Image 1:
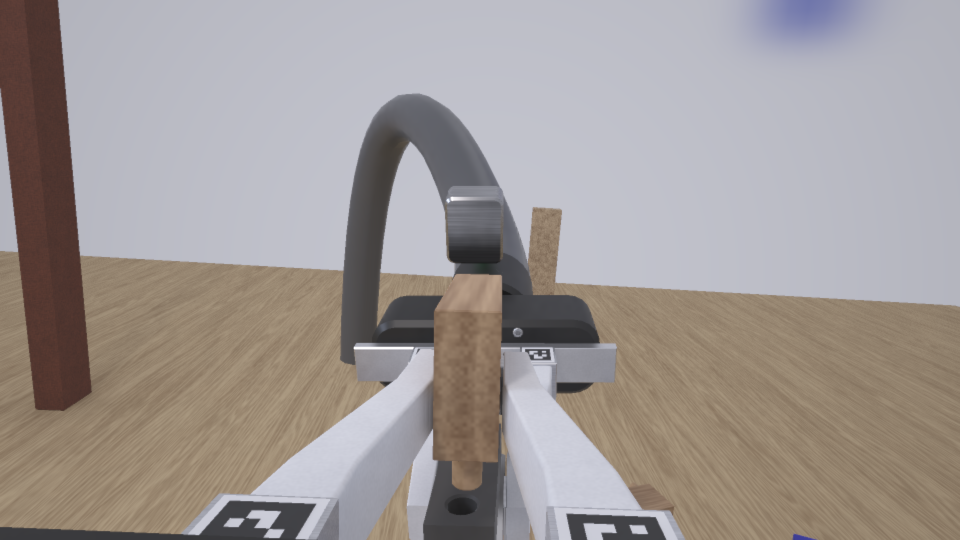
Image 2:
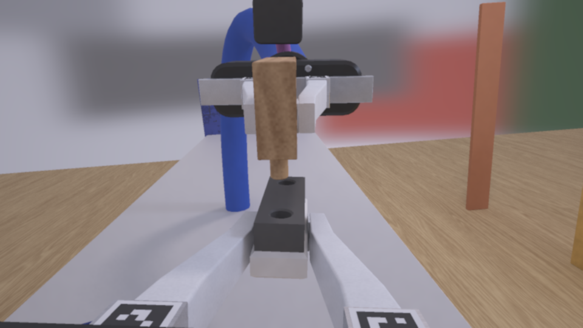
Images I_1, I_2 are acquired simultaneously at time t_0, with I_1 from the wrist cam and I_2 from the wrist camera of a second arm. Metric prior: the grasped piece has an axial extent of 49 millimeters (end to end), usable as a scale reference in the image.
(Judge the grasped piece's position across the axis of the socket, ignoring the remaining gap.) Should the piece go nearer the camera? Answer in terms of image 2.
Yes
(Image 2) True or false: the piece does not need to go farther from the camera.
True
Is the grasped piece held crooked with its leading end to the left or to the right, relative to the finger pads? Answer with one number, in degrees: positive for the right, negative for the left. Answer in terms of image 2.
0.0
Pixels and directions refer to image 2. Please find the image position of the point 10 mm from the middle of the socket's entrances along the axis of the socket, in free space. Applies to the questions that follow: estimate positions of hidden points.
(284, 175)
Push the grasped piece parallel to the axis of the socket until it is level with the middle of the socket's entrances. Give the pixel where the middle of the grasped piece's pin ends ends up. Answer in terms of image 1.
(471, 488)
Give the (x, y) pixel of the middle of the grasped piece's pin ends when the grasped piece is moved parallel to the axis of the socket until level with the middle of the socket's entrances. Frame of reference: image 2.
(281, 186)
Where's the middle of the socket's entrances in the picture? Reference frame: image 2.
(284, 195)
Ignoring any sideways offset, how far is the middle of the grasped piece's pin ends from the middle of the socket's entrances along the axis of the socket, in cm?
1.29 cm
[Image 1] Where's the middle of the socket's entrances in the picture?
(468, 466)
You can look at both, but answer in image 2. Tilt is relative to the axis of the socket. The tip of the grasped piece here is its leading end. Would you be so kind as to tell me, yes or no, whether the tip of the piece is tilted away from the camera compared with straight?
Yes
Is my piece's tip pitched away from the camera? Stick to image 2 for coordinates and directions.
Yes.
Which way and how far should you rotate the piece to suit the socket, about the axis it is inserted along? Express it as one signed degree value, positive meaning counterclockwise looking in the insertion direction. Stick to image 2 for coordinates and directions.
-1.6°
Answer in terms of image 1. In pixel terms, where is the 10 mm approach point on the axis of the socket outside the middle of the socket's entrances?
(467, 437)
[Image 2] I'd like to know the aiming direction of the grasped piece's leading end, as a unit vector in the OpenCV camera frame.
[0.02, 0.94, 0.33]
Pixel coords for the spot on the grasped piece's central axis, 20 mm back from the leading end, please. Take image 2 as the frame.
(280, 122)
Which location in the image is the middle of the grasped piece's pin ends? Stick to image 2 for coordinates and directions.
(281, 162)
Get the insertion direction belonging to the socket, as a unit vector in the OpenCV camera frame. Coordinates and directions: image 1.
[0.01, 0.98, 0.20]
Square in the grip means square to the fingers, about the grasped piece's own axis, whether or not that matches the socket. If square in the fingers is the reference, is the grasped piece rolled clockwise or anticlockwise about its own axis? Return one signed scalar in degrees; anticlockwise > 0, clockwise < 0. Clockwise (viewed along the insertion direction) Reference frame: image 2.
0.0
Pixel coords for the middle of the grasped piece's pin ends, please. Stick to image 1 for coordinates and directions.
(471, 449)
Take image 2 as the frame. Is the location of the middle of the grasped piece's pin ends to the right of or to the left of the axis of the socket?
Left
